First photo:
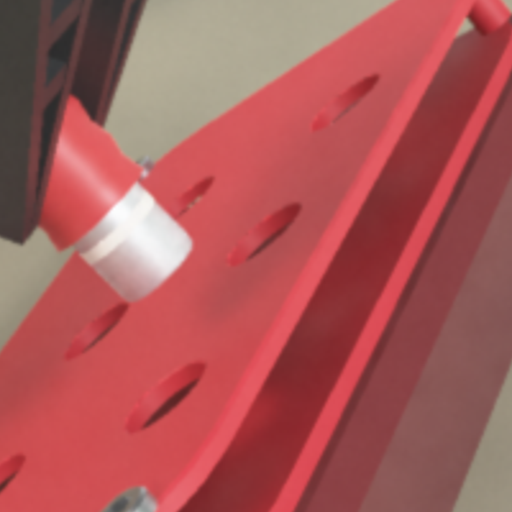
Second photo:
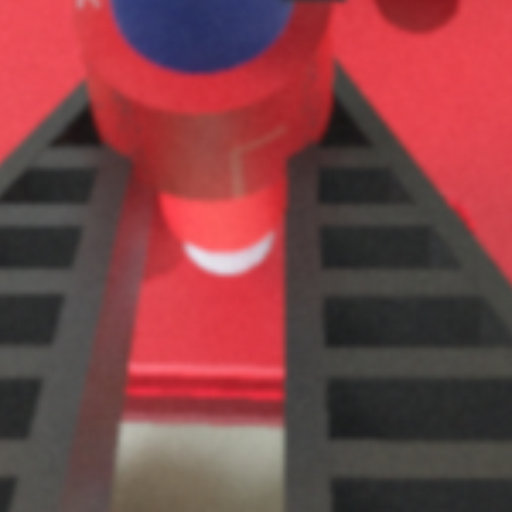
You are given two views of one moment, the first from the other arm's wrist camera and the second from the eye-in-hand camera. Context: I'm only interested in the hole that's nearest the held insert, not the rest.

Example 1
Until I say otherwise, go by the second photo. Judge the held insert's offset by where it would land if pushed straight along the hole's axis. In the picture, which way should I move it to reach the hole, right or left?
left

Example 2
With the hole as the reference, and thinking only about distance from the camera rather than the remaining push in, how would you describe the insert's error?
Closer to the camera than the target

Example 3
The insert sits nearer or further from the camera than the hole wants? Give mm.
Nearer, 4.9 mm.

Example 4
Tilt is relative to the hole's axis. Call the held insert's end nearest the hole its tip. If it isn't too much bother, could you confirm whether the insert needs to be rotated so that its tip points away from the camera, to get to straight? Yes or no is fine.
Yes
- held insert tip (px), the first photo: x=160, y=272
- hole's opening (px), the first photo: x=164, y=396
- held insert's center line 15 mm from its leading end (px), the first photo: x=62, y=171
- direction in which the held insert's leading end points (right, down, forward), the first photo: [0.70, 0.69, 0.18]
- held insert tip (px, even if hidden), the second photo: x=228, y=228
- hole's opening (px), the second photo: x=142, y=230
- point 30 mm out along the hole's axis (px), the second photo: x=113, y=125
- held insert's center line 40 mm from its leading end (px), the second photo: x=207, y=37
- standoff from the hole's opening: 8.8 mm
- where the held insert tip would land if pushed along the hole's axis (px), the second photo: x=231, y=254
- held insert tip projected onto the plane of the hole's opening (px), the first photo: x=213, y=332
